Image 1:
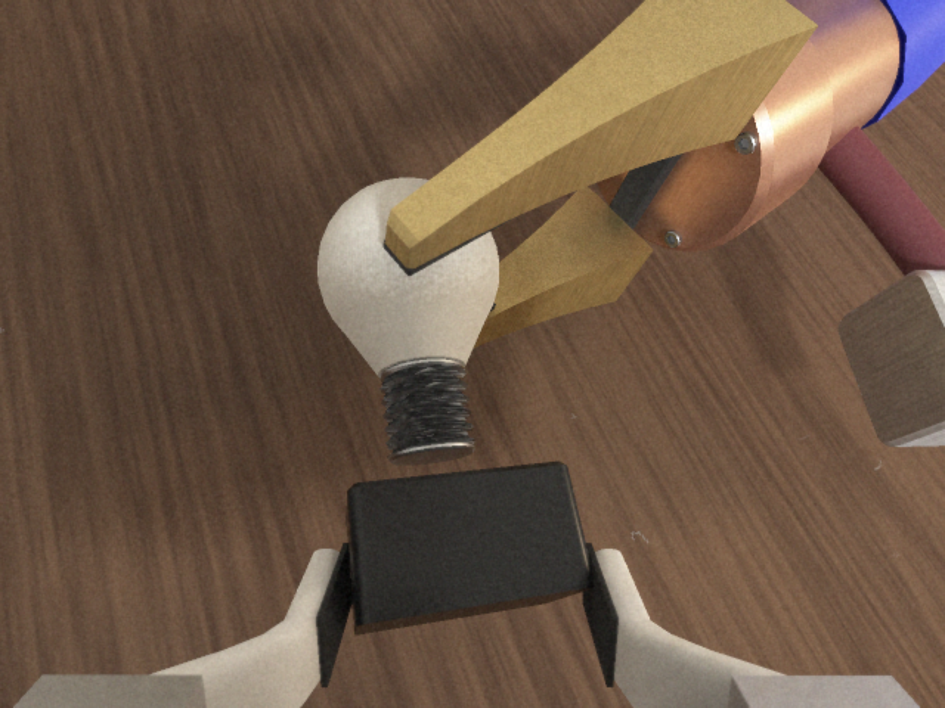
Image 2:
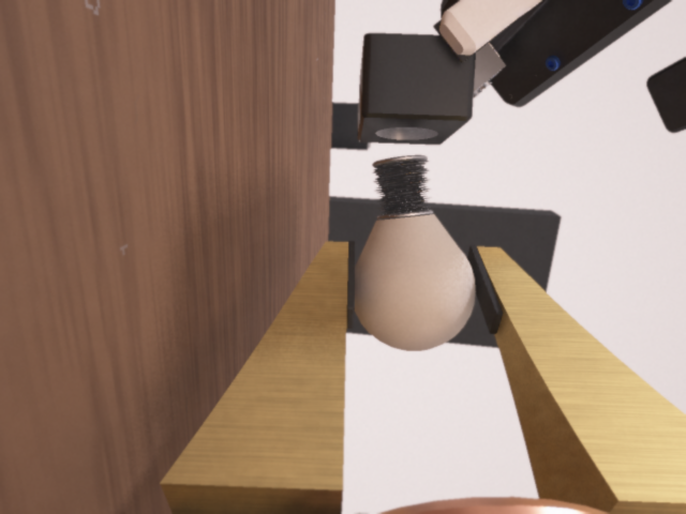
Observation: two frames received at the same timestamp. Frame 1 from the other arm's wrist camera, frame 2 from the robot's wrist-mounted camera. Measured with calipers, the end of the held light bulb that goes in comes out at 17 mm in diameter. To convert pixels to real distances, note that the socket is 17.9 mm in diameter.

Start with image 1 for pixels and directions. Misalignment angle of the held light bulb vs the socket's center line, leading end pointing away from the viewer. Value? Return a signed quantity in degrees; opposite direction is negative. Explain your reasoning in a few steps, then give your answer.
Leading end at [432, 457]
50 mm back along its center line: [403, 222]
If it were straight, that would be at [402, 241]
The difference has a component of 20.8 px toward the viewer
At about 2.95 px/mm, that's 20.8 / 2.95 = 7.1 mm
Its rear end leans asin(7.1 / 50) = 8° that way, so its leading end points away from the viewer
So: 8
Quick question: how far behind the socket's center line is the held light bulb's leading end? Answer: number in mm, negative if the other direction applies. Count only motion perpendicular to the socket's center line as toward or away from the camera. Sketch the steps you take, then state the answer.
Image 1: leading end at [432, 457], socket at [443, 493]
Image 2: leading end at [399, 159], socket at [406, 134]
Let g be the gap along the axis, d the offset away from image 1's camera, and s the offset to the right in image 1
s ≈ -1.1 mm
In image 1 it looks 6.8 mm out along the axis: 0.97 g - 0.23 d = 6.8
In image 2 it looks -1.7 mm across the axis (right is positive): -0.95 d + 0.3 s = -1.7
Solving: g = 7.4 mm, d = 1.4 mm
So: 1.4
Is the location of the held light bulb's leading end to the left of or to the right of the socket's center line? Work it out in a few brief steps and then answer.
Leading end at [432, 457], socket at [443, 493]
Gap along the axis ≈ 7.3 mm
Pushed straight in, it lands at [437, 496]
Its miss has a component of 6.2 px to the left
Scale that way ≈ 5.58 px/mm
Offset = 6.2 / 5.58 = 1.1 mm
So: Left
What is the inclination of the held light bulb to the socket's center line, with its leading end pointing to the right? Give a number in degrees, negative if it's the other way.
-1
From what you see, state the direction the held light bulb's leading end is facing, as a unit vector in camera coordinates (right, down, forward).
[0.14, 0.94, -0.30]
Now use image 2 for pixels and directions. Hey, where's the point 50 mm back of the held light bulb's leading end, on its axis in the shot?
[415, 325]
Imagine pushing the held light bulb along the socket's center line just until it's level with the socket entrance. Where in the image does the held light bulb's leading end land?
[400, 134]
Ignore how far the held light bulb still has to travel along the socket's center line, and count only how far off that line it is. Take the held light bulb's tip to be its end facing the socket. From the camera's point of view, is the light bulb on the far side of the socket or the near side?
The far side
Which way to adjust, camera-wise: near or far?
Near.
